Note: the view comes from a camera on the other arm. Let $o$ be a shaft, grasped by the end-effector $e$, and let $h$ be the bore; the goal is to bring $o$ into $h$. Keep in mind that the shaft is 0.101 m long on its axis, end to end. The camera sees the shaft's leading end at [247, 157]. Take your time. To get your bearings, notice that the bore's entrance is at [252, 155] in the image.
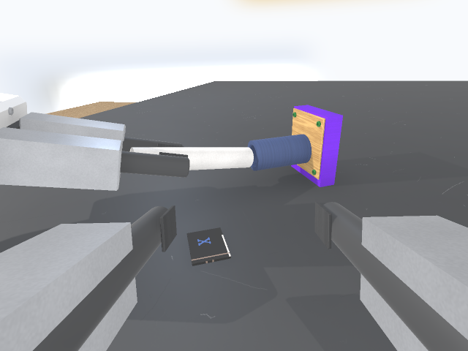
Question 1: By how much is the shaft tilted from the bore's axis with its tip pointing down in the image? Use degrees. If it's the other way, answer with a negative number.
+6
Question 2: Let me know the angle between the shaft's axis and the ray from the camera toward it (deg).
55
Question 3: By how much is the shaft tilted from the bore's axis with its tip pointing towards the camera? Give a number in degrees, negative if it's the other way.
-16
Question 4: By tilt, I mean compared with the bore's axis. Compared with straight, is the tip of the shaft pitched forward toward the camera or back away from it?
The tip is pitched back away from the camera.
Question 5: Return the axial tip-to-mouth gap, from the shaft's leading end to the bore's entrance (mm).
5.8
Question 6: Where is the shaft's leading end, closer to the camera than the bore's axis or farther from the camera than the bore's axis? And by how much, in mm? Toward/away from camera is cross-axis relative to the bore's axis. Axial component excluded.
Hard to tell from this view: somewhere between 7.0 mm closer and 5.0 mm farther. I'd look again from closer, or from another side.
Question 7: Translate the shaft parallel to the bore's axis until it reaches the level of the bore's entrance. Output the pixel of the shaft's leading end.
[253, 156]
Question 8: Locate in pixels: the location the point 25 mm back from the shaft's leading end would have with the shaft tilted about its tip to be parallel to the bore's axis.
[221, 161]
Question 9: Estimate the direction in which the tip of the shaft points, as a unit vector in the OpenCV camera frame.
[0.85, -0.05, 0.53]
